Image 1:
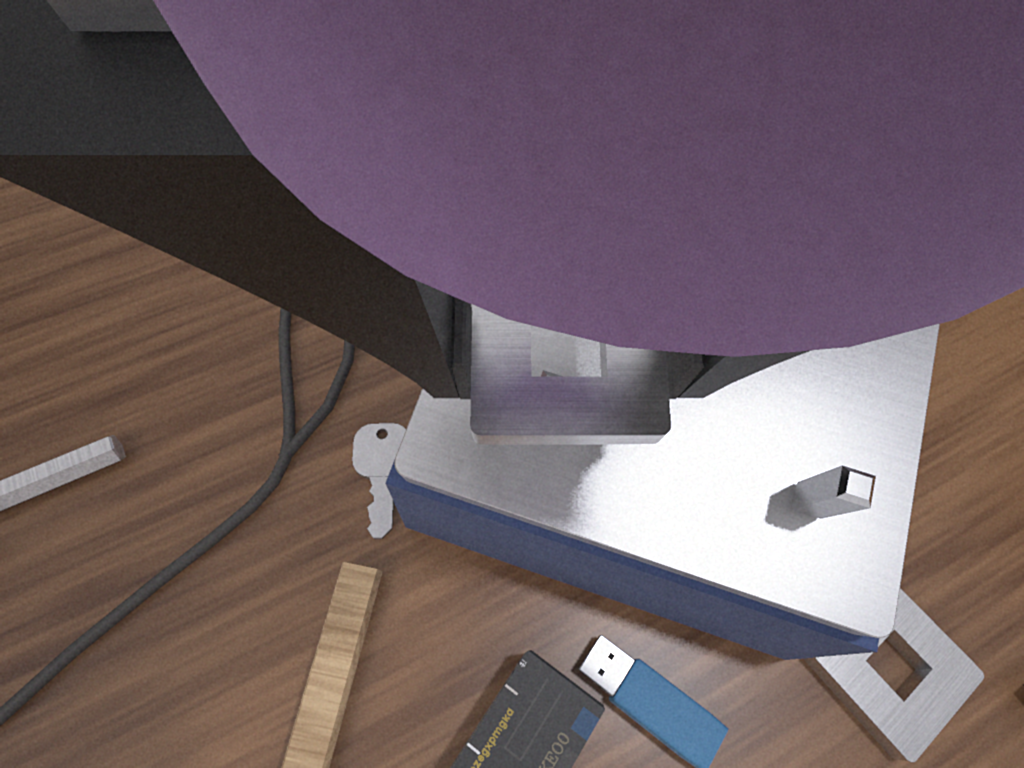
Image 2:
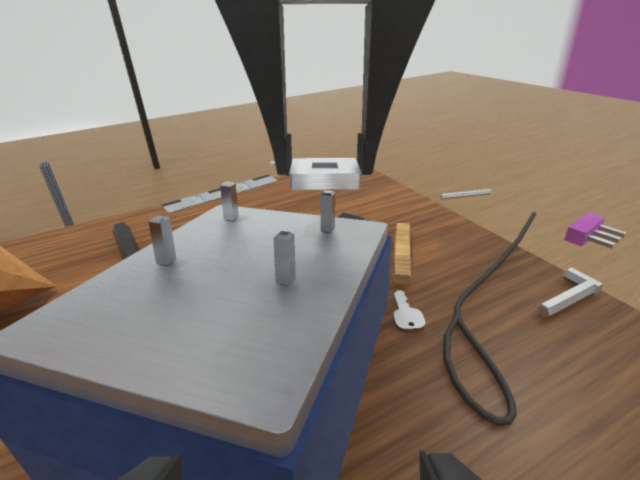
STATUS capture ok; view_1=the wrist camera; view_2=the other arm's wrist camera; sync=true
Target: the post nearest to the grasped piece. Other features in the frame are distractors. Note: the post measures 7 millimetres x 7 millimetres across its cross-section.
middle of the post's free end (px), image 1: (553, 387)
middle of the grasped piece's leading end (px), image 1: (565, 355)
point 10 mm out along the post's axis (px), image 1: (557, 373)
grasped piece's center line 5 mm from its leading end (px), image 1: (567, 347)
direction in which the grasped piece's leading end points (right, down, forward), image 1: [0.00, 0.30, 0.95]
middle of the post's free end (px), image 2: (327, 191)
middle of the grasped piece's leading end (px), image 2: (324, 180)
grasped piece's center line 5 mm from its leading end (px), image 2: (324, 171)
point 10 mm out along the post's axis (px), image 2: (327, 174)
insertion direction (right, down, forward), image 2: [0.00, 0.92, 0.40]
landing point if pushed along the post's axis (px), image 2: (324, 194)
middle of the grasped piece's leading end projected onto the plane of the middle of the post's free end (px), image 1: (562, 368)
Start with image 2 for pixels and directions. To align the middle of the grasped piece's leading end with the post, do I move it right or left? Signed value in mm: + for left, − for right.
-2
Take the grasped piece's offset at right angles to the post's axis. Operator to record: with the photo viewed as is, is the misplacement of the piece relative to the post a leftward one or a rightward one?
Leftward
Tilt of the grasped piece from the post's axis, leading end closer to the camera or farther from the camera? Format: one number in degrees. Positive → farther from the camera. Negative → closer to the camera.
0
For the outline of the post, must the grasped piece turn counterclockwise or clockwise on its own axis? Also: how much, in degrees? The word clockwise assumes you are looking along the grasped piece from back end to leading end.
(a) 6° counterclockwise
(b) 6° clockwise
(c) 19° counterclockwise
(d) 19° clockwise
d
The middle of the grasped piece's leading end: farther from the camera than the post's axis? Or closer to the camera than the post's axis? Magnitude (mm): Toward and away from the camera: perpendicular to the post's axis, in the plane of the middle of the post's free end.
4 mm closer
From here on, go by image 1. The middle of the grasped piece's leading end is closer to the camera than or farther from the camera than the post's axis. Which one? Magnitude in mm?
5 mm farther
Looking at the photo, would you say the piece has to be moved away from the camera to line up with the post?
No
